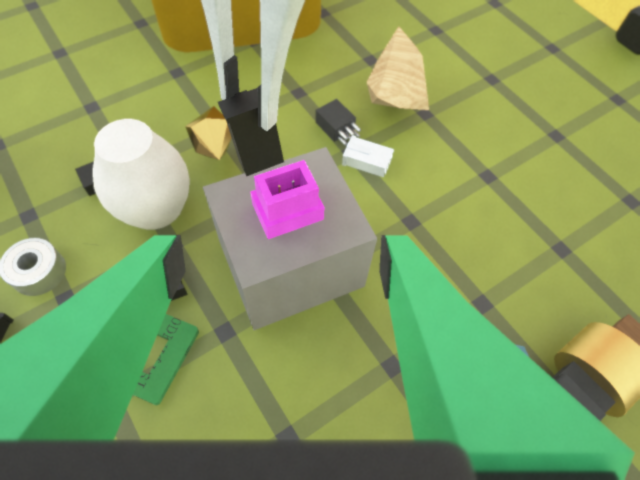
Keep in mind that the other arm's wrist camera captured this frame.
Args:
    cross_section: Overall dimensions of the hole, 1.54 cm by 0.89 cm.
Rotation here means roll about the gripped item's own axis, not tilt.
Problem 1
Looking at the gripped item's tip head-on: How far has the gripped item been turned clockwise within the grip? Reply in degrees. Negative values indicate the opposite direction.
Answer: -28
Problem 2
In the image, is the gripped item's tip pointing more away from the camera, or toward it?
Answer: Away
